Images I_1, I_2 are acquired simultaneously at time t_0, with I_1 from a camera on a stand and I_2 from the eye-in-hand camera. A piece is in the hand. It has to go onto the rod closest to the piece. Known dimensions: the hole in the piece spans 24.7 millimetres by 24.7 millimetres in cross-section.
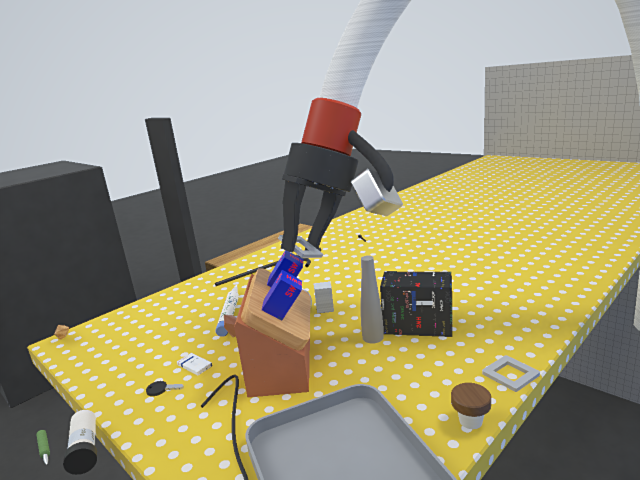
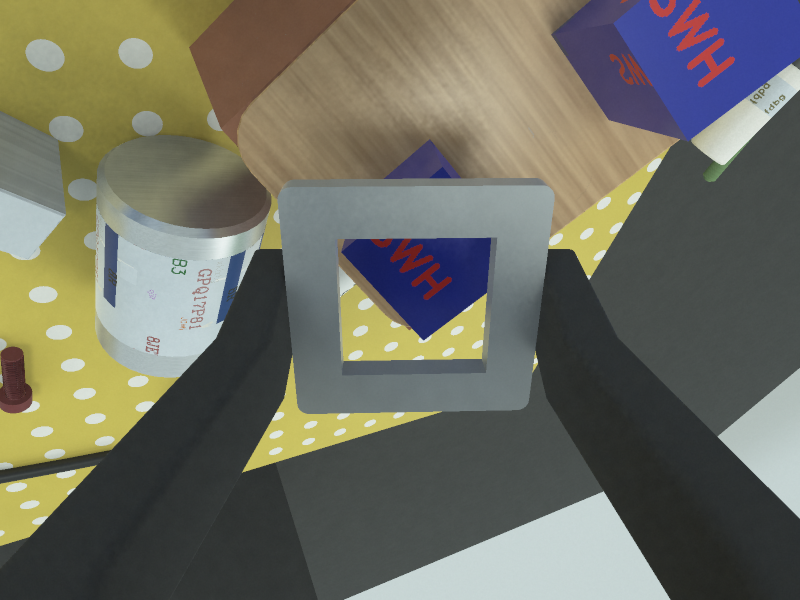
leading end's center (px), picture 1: (300, 248)
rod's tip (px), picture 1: (294, 258)
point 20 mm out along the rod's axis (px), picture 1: (303, 244)
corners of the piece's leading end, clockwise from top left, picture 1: (277, 238), (298, 239), (322, 257), (301, 257)
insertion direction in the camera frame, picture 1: [-0.52, 0.81, 0.29]
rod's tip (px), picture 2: (432, 259)
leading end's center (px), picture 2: (413, 297)
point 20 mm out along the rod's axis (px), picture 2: (440, 299)
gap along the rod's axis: 12.6 mm
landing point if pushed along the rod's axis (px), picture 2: (411, 272)
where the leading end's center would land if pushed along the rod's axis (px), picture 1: (294, 256)

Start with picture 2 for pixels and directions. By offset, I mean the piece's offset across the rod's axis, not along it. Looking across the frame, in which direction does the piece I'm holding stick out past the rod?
To the left.

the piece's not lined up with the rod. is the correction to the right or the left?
to the right

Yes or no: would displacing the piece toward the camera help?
Yes

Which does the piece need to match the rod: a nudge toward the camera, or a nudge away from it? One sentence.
It needs a nudge toward the camera.

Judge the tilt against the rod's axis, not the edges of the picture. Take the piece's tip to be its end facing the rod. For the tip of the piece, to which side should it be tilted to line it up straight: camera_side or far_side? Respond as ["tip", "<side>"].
["tip", "far_side"]

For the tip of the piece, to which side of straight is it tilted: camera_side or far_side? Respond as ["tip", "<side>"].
["tip", "camera_side"]
